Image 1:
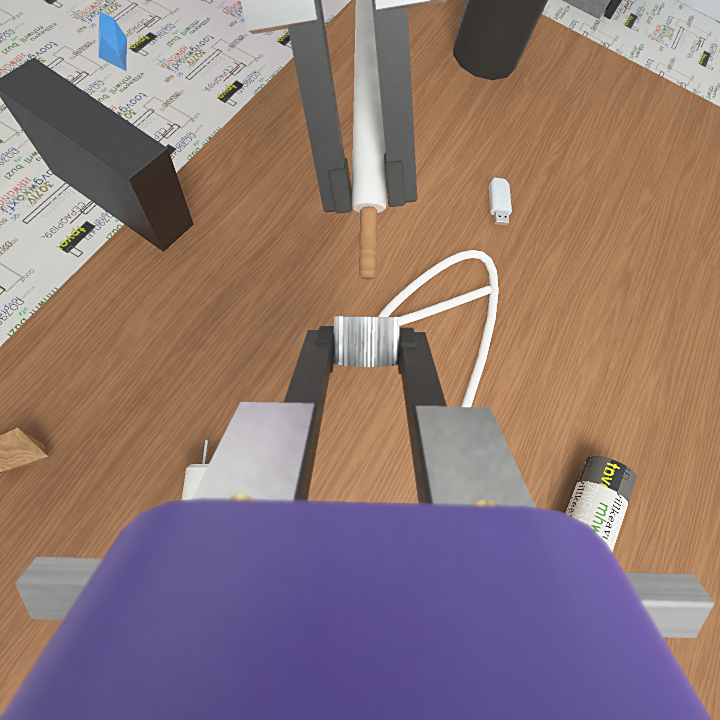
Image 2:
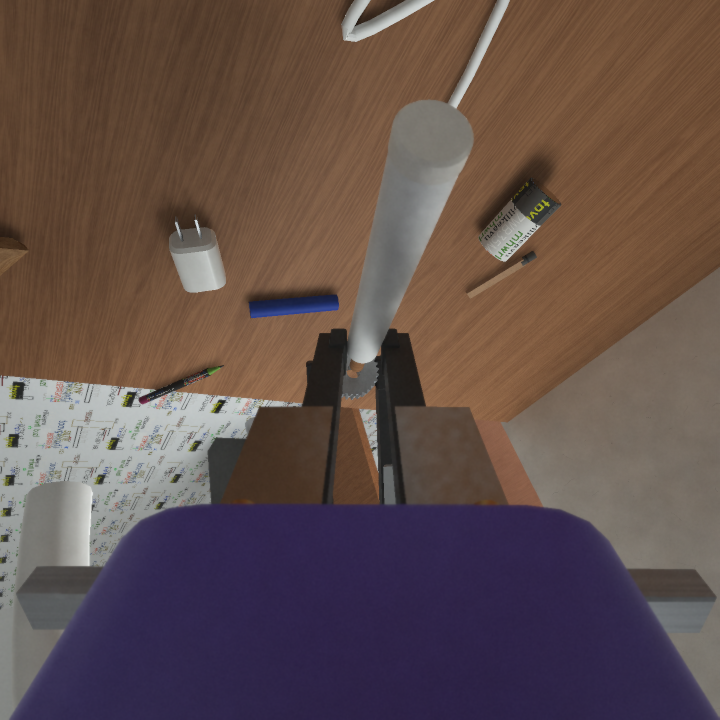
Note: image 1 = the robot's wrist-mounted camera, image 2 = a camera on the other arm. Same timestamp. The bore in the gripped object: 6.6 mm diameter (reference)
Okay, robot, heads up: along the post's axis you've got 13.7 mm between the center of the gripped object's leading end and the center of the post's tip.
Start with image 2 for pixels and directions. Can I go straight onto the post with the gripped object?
Not yet. Tilt the gripped object's rear end 2° right and 6° toward the camera, pivoting on its leading end. Move the gripped object 1.2 mm toward the camera. Then push it straight on.
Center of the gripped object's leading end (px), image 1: [366, 316]
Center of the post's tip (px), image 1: [367, 278]
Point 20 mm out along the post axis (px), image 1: [366, 334]
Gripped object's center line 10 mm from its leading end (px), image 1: [366, 344]
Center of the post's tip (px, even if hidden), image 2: [356, 365]
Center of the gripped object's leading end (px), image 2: [353, 371]
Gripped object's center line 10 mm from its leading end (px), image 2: [351, 374]
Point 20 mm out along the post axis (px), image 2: [352, 377]
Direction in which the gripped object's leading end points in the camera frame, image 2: [0.10, -0.18, -0.98]
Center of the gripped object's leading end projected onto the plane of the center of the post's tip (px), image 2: [356, 363]
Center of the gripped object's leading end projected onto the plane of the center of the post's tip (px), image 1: [367, 278]
